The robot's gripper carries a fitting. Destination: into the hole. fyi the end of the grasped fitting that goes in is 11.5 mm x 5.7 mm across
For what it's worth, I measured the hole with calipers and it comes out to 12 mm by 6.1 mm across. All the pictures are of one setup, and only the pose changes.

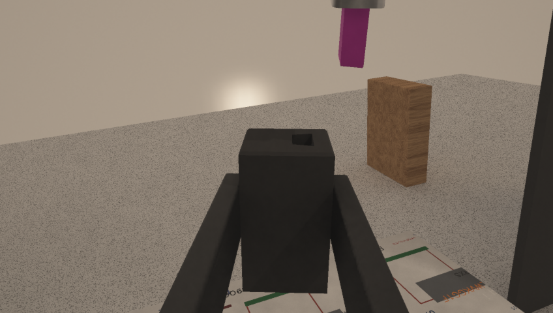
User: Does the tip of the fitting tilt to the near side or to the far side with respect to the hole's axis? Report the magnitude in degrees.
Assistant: 9° to the far side
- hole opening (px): x=302, y=139
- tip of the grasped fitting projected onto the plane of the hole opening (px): x=344, y=145
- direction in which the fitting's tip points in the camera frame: [0.00, 0.87, 0.50]

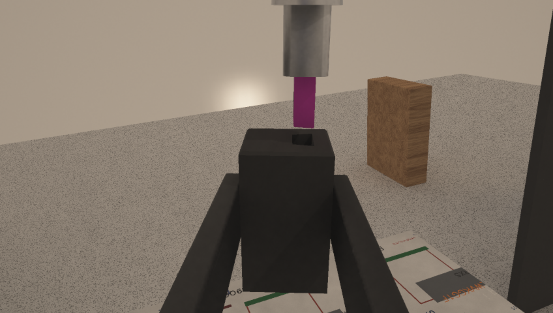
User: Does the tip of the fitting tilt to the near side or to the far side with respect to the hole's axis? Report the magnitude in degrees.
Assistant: 0°
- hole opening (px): x=302, y=139
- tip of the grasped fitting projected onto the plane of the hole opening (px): x=302, y=139
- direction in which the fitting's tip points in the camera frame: [0.00, 0.94, 0.35]

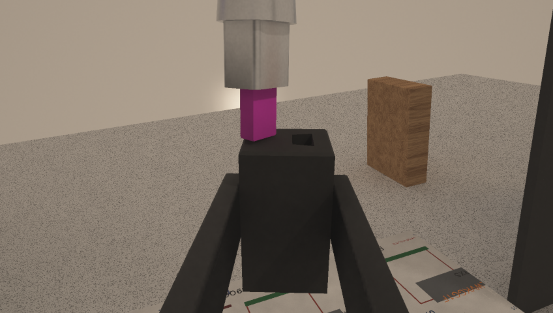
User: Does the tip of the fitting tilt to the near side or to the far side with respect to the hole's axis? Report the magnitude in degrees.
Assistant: 5° to the near side
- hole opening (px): x=302, y=139
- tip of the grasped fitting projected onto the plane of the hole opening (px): x=257, y=138
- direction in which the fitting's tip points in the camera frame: [-0.01, 0.97, 0.26]

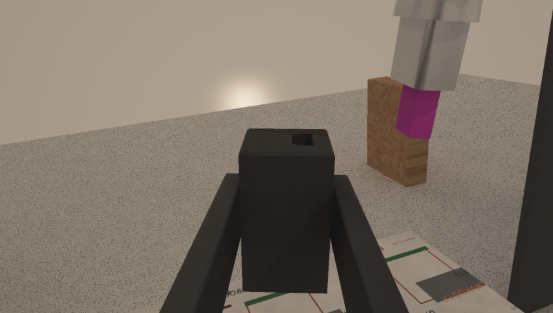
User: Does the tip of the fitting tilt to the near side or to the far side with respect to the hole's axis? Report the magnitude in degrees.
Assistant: 1° to the far side
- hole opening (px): x=302, y=139
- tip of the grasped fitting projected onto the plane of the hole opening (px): x=410, y=139
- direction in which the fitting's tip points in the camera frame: [-0.06, 0.93, 0.37]

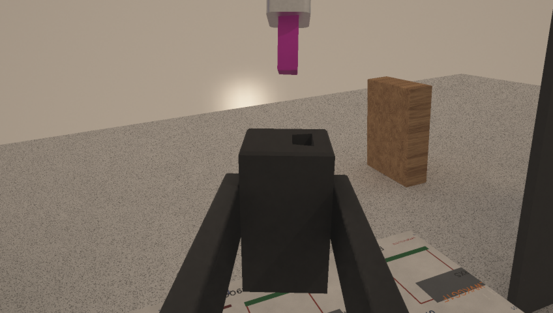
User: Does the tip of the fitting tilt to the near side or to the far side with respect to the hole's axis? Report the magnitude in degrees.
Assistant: 16° to the near side
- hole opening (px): x=302, y=139
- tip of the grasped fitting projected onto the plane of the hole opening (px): x=286, y=135
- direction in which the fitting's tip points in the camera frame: [-0.02, 1.00, 0.08]

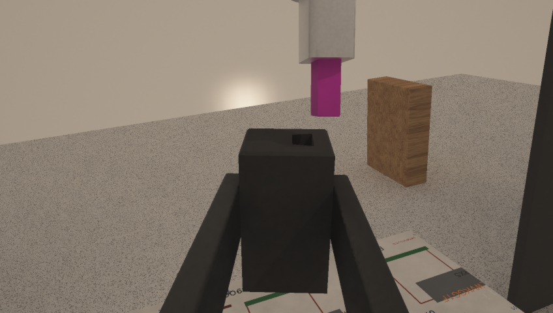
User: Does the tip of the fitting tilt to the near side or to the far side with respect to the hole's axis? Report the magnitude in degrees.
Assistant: 12° to the near side
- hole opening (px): x=302, y=139
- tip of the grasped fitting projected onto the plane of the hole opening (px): x=322, y=146
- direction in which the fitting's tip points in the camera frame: [0.01, 0.99, 0.14]

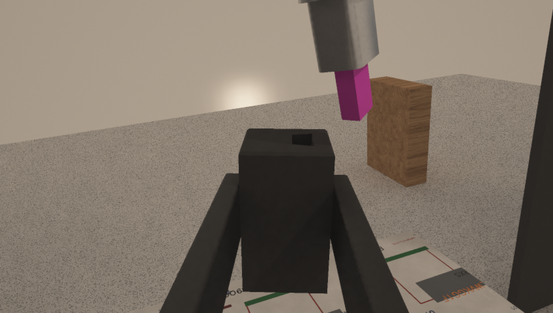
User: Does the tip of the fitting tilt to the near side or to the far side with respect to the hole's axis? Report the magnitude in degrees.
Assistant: 5° to the far side
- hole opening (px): x=302, y=139
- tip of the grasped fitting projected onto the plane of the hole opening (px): x=354, y=142
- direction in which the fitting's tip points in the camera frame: [0.21, 0.90, 0.38]
